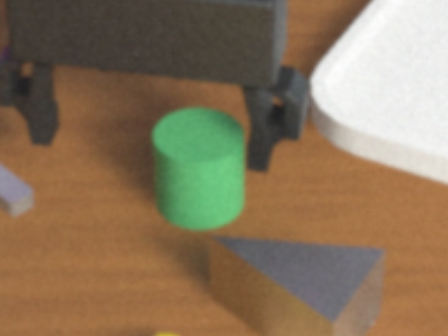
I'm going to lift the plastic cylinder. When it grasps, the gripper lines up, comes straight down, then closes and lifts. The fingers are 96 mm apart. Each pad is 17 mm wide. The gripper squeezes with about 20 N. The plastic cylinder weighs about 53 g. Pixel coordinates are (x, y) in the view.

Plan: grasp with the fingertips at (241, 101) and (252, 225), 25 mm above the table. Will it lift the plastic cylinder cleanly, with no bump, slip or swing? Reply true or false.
false
